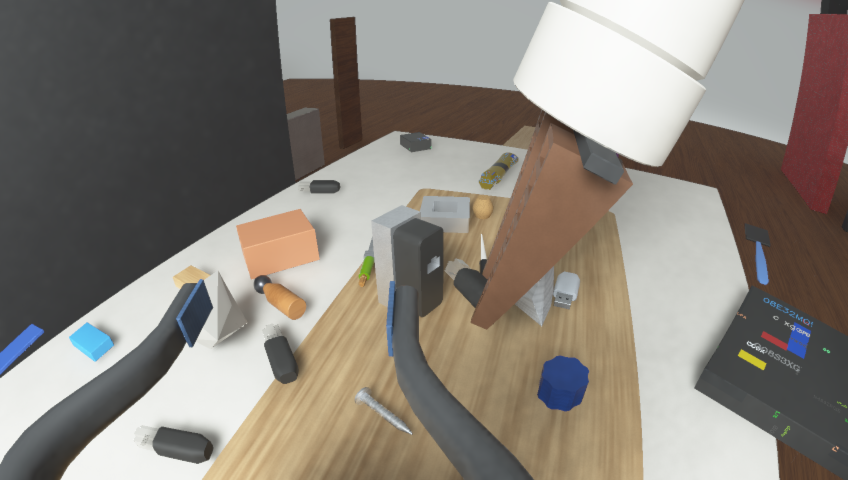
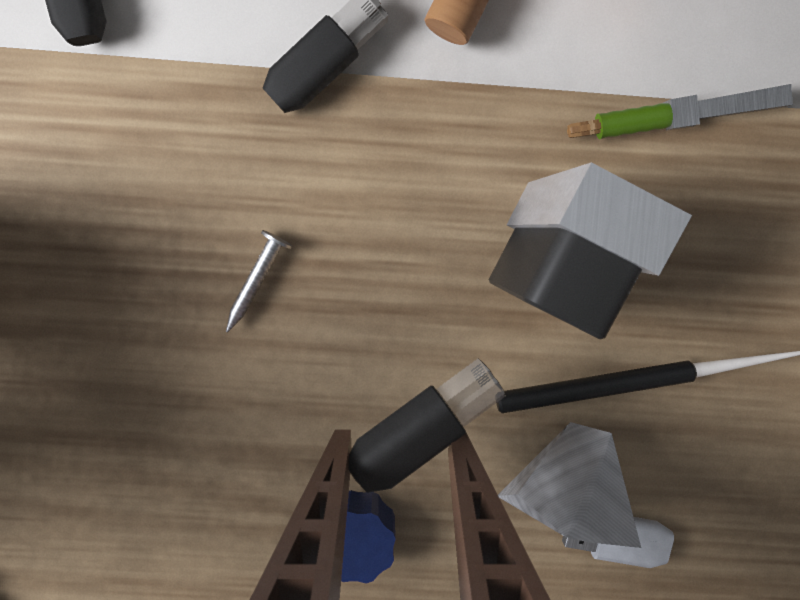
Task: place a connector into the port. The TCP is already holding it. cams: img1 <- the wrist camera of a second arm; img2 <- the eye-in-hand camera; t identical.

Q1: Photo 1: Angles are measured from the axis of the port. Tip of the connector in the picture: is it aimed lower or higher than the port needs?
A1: higher

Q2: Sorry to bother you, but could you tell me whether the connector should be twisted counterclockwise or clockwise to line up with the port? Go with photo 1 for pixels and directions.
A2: Counterclockwise

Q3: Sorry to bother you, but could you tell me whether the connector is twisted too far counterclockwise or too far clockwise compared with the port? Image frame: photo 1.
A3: Clockwise

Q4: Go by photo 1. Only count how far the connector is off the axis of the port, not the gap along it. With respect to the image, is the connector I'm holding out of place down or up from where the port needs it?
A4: up

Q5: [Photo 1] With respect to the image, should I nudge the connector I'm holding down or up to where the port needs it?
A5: down

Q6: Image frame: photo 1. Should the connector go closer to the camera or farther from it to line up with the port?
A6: Farther

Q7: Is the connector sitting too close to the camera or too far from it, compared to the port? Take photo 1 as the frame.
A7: Too close

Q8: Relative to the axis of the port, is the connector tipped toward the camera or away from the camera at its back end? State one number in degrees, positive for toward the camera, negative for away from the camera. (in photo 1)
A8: 26
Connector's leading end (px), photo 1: [454, 267]
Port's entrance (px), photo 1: [433, 265]
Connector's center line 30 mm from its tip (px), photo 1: [479, 291]
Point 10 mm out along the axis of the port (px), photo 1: [446, 270]
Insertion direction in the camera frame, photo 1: [-0.77, -0.31, 0.56]
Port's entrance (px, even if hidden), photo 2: [546, 312]
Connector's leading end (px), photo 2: [492, 376]
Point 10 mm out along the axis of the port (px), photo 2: [530, 341]
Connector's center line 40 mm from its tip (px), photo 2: [377, 461]
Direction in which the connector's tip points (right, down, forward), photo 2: [0.81, -0.58, 0.05]
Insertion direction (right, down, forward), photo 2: [0.45, -0.89, -0.10]
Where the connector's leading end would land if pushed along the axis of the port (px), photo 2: [530, 304]
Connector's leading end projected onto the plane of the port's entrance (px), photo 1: [424, 254]

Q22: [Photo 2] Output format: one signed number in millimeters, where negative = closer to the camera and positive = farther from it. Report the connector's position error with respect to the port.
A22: -14.4

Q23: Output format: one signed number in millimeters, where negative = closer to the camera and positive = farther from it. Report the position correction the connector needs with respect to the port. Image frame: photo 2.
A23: 14.4
